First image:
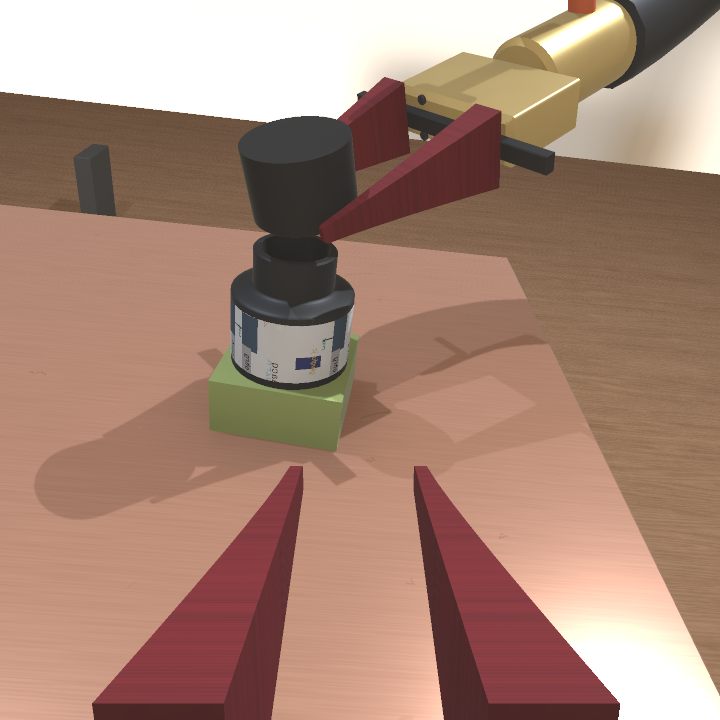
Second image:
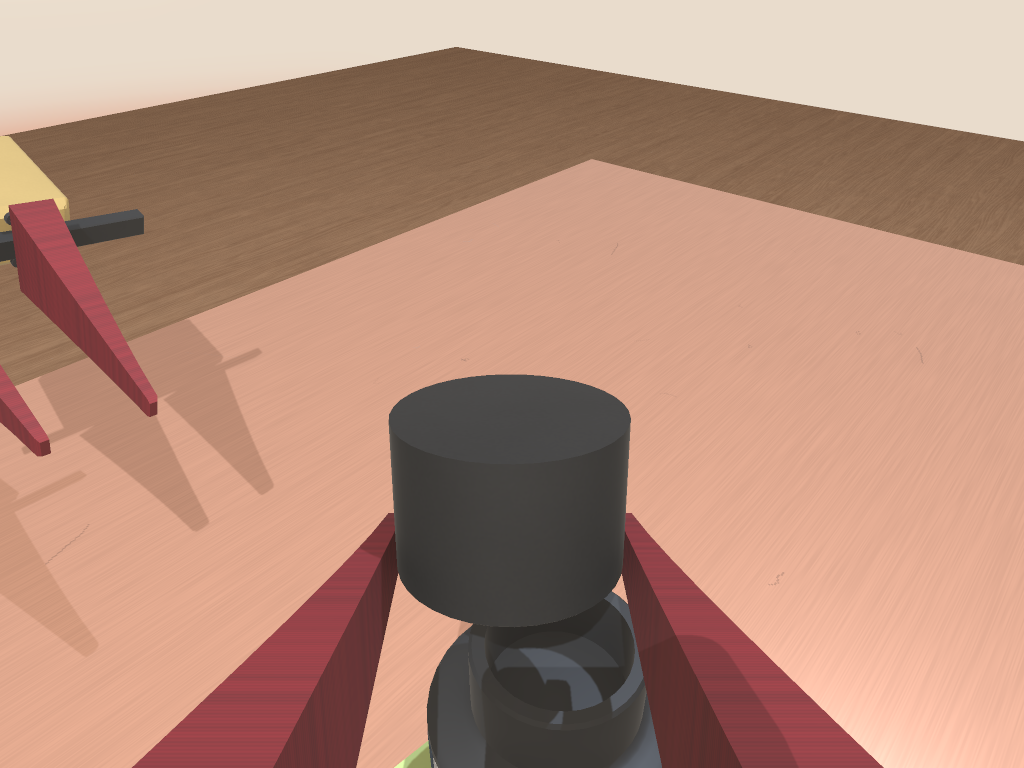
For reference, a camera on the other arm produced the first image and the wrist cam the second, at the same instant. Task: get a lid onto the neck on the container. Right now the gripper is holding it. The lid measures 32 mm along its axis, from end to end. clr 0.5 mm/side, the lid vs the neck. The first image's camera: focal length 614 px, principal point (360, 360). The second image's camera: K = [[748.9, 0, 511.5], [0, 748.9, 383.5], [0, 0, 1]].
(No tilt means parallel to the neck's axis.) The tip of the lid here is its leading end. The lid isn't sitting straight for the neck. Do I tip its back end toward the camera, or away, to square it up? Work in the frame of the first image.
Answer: Away
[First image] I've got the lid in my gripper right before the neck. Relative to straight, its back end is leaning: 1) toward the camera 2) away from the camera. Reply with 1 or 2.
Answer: 1
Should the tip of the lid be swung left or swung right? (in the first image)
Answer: It should be swung left.
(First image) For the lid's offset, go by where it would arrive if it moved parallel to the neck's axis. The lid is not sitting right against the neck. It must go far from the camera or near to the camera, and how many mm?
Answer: Far from the camera, by 11 mm.
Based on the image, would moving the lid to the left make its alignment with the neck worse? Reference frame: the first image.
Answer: No
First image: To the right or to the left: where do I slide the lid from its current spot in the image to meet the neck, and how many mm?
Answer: To the left, 3 mm
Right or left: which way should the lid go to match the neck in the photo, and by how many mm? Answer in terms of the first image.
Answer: Left, 3 mm
